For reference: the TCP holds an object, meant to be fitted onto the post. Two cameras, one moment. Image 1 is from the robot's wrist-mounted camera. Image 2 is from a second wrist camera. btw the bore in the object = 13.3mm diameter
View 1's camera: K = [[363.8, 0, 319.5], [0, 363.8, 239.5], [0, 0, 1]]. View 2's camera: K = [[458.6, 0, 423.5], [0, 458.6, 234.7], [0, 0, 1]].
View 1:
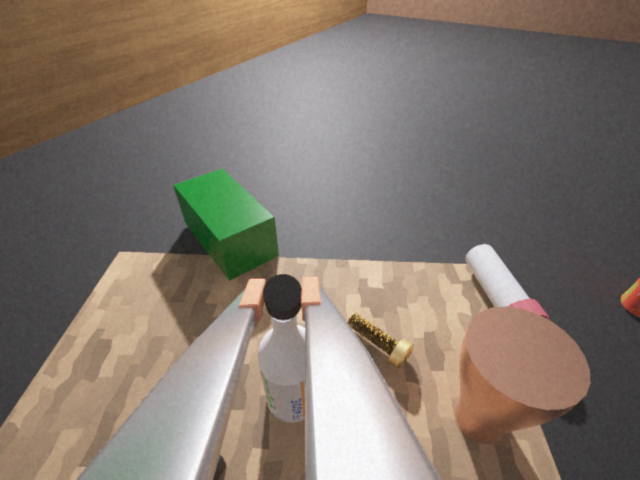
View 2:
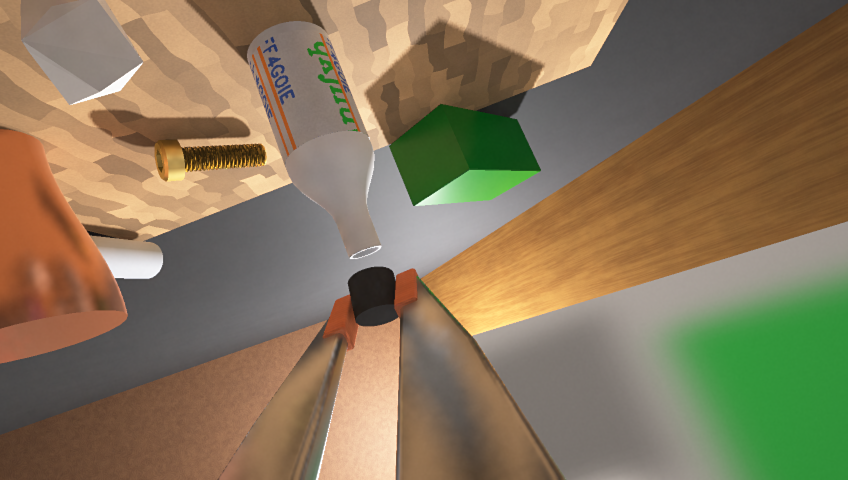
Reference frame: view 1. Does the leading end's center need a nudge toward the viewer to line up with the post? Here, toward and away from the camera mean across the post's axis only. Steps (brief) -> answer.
View 1: leading end at (283, 303), post at (283, 311)
View 2: leading end at (370, 278), post at (365, 252)
Let g be the gap along the axis, d the offset away from view 1's camera, and s the offset to the right in view 1
s ≈ 0.6 mm
In view 1 it looks 3.8 mm out along the axis: 0.61 g + 0.79 d = 3.8
In view 2 it looks 9.2 mm out along the axis: 0.98 g + 0.18 d + 0.06 s = 9.2
Solving: g = 9.9 mm, d = -2.8 mm
Answer: No

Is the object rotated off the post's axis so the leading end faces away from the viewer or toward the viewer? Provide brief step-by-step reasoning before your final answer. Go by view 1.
If it were straight, the object would be seen about 39° from end-on
It's seen about 18° from end-on
Its tail end leans 39 - 18 = 21° toward the viewer, so its leading end points away from the viewer
Answer: Away

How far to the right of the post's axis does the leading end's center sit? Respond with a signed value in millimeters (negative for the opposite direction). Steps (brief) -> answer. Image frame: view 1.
Leading end at (283, 303), post at (283, 311)
Gap along the axis ≈ 9.9 mm
Pushed straight on, it lands at (285, 316)
Its miss has a component of 1.3 px to the right
Scale that way ≈ 2.09 px/mm
Offset = 1.3 / 2.09 = 0.6 mm
Answer: 0.6
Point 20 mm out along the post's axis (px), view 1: (280, 284)
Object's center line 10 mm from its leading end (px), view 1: (282, 295)
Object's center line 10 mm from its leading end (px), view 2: (376, 303)
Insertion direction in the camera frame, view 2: [-0.37, -0.91, 0.18]
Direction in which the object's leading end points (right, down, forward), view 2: [-0.26, -0.82, 0.51]
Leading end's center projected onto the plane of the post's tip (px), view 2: (361, 252)

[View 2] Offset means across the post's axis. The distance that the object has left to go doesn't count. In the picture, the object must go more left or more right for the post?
More right

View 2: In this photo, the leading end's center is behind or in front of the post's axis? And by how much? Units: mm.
In front, 2.5 mm

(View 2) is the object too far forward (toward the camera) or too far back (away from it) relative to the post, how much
too far forward, 2.5 mm
